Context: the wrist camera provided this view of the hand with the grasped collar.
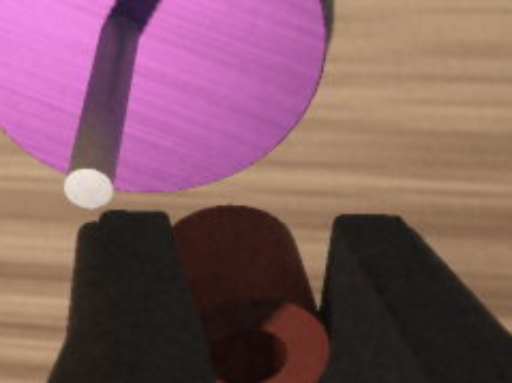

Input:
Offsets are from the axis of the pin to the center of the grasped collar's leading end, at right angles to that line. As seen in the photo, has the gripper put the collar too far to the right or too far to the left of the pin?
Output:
It has put it too far to the right.
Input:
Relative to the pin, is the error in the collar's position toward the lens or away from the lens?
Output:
Toward the lens
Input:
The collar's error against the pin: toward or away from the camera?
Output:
Toward
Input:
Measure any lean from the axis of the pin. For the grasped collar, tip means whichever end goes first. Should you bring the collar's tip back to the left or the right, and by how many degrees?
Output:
The right, 10°
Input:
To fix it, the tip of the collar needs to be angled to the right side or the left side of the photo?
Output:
It needs to be angled to the right side.
